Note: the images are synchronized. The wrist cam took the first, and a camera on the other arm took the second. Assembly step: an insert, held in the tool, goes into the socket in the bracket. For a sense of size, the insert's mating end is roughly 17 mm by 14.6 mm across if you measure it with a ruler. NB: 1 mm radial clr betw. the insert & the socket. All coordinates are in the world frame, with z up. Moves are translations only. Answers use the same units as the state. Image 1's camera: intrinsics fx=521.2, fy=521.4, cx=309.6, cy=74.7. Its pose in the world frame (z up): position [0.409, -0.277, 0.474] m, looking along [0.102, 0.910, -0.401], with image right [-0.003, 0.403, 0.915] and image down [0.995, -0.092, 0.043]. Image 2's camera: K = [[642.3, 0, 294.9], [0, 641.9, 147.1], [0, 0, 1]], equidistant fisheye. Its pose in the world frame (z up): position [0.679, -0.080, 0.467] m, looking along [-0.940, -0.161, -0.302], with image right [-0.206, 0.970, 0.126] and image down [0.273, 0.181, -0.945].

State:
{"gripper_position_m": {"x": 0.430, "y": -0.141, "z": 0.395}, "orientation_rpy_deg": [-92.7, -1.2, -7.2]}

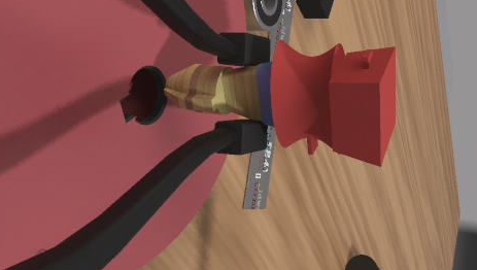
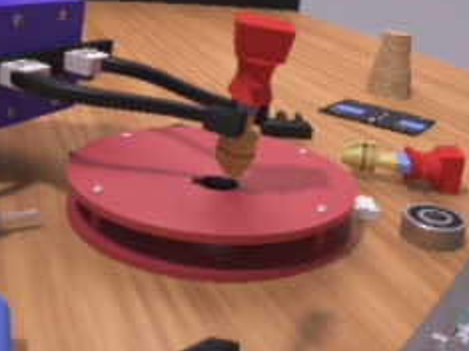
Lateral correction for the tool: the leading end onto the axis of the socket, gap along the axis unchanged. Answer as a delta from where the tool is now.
{"x": 0.002, "y": -0.006, "z": 0.000}
